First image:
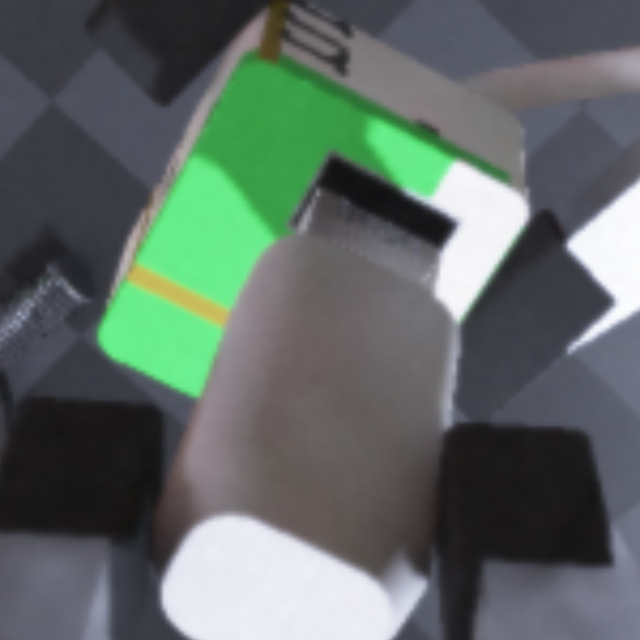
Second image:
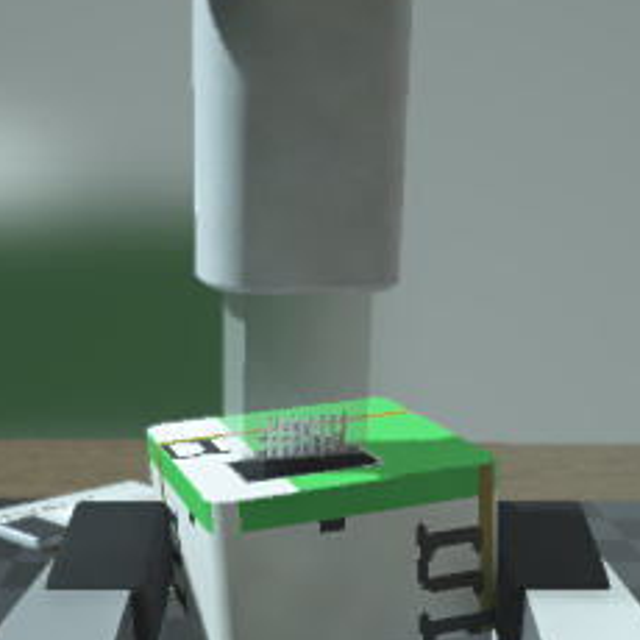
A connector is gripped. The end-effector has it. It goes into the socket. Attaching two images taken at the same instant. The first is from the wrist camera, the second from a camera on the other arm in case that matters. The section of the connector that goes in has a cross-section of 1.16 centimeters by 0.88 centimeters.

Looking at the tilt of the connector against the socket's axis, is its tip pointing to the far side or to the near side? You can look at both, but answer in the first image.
far side

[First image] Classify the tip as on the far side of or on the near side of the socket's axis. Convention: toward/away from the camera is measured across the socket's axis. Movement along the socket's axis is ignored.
far side

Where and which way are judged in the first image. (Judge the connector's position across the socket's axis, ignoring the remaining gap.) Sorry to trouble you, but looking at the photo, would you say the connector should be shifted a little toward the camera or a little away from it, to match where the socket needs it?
toward

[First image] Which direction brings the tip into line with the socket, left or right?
right

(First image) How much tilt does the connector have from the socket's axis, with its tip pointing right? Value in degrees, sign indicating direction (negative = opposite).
3.4

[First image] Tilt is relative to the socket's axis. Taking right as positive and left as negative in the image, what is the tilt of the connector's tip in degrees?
3.4°
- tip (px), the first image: (363, 249)
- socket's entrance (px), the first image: (375, 223)
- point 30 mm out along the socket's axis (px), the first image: (359, 413)
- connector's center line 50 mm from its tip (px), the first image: (284, 570)
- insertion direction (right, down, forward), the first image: [0.08, -0.59, 0.80]
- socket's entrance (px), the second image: (304, 463)
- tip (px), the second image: (294, 450)
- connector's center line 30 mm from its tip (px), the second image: (300, 101)
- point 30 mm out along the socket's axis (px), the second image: (280, 109)
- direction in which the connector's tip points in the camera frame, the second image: [-0.03, 0.93, 0.36]
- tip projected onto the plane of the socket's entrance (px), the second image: (295, 457)
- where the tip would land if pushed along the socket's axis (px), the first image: (364, 246)

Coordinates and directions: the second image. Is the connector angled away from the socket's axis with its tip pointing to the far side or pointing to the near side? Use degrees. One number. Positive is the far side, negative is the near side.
0.7
